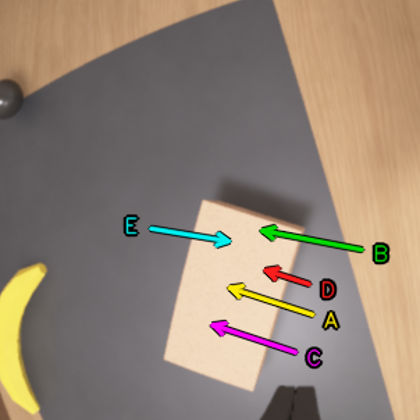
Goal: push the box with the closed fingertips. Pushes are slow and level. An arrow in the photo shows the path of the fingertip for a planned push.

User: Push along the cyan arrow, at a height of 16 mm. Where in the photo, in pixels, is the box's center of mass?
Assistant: (233, 293)

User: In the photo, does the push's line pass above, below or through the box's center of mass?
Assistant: Above it

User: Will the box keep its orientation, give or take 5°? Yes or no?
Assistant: No
